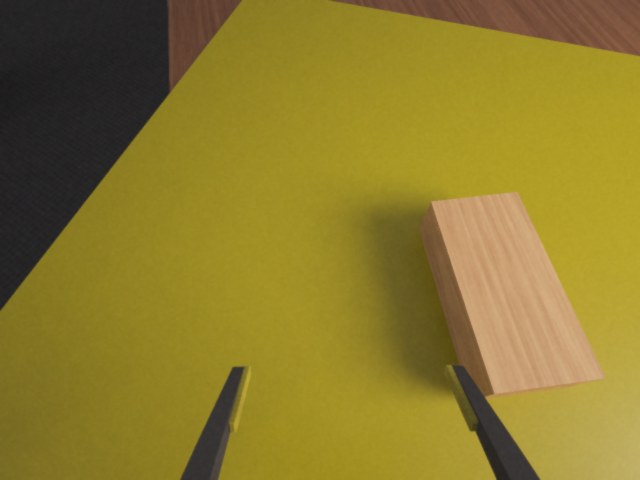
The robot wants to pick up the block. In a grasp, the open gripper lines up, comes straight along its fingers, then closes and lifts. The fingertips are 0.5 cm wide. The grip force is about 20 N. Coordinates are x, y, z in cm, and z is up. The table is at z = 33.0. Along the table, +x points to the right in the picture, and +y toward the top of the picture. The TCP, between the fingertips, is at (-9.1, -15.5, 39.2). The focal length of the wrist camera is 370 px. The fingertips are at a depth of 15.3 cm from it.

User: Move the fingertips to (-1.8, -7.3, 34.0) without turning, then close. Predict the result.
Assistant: A finger hits the block on the way in.

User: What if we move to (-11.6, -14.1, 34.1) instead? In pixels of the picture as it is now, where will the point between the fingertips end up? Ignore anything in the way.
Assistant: (295, 359)

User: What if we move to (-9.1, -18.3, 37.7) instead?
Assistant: (347, 447)
